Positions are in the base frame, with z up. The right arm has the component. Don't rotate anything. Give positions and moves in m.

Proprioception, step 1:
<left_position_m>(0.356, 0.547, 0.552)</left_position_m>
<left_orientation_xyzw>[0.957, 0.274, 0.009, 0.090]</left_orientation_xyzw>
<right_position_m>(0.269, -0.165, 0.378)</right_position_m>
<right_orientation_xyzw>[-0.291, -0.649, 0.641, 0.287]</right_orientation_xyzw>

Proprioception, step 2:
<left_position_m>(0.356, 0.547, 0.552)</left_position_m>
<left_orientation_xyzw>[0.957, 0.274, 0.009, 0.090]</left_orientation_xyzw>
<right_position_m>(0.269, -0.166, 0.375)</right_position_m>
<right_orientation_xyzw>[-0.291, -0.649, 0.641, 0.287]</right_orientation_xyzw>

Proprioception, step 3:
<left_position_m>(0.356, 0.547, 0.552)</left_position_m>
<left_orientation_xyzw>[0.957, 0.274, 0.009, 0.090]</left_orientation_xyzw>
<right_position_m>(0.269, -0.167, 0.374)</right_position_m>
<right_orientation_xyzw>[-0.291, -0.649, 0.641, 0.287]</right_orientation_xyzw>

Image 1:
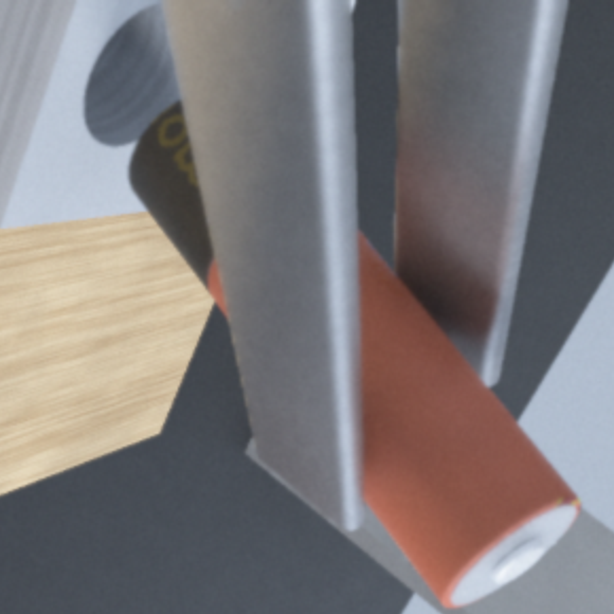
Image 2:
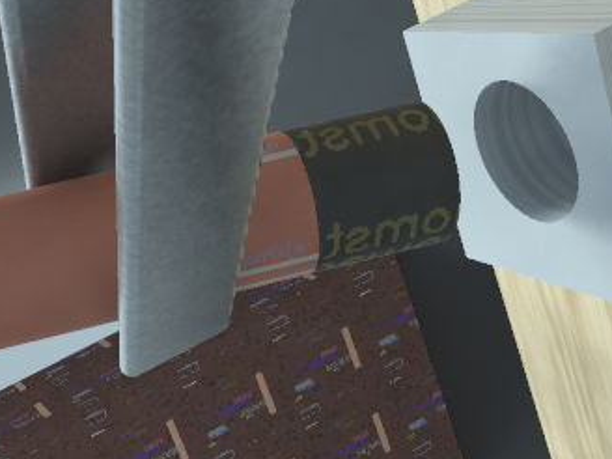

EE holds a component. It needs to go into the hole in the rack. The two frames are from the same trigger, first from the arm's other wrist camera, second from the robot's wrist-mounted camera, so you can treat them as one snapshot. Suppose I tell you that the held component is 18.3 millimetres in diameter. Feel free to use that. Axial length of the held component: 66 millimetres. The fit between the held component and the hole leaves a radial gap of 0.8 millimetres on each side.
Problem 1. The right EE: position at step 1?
(0.269, -0.165, 0.378)

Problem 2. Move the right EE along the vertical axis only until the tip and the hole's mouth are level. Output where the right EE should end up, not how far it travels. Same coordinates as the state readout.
(0.269, -0.167, 0.362)

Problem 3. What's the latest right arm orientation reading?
[-0.291, -0.649, 0.641, 0.287]

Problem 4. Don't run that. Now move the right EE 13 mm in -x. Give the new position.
(0.256, -0.167, 0.374)
